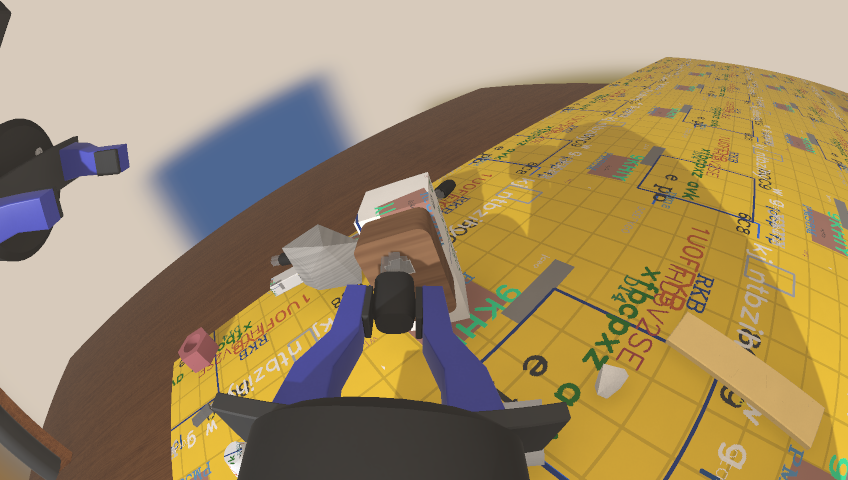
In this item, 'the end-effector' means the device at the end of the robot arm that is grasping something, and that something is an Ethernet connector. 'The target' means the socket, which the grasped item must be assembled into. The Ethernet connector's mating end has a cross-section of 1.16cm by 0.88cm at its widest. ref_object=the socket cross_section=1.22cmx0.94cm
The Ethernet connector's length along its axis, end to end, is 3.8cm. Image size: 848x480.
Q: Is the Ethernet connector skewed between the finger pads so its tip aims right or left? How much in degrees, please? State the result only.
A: 3° left
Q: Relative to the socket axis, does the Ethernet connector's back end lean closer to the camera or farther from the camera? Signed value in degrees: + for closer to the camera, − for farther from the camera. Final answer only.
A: 2
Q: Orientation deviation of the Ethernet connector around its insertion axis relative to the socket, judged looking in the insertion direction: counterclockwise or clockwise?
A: clockwise
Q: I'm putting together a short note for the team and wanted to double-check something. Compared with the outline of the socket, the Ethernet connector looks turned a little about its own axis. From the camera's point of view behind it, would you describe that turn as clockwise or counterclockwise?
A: Clockwise
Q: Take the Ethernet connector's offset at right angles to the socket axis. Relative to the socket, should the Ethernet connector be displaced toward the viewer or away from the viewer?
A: Away from the viewer
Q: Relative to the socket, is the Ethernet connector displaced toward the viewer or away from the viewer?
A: Toward the viewer
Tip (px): [394, 261]
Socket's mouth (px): [399, 269]
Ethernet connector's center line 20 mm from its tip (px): [394, 290]
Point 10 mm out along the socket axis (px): [398, 283]
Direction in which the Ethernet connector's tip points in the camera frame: [-0.08, -0.55, 0.83]
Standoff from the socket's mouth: 2 mm
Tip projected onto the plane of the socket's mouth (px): [394, 259]
